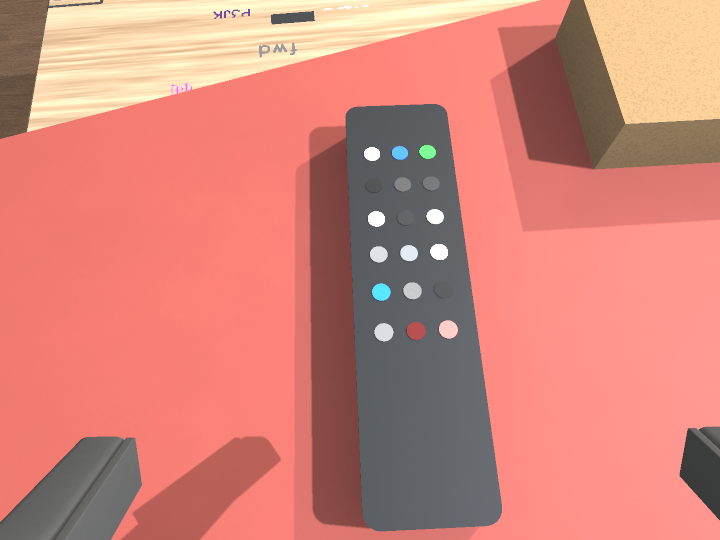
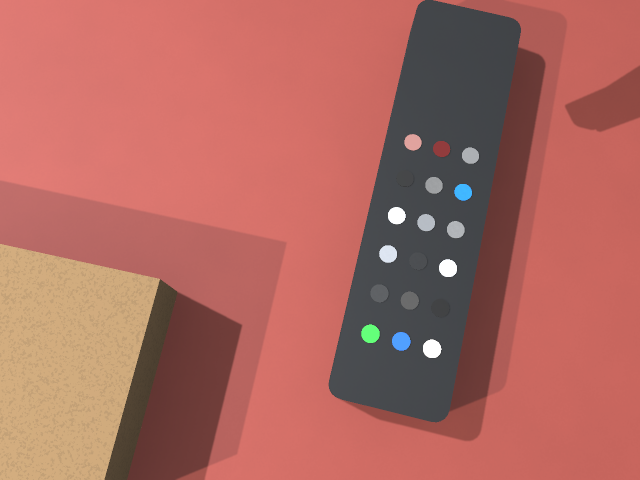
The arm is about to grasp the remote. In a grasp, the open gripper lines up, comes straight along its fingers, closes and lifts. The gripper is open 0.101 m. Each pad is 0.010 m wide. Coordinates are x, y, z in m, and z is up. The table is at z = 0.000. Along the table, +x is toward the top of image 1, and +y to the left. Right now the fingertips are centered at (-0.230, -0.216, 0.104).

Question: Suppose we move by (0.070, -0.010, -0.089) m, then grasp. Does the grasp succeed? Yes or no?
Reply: Yes
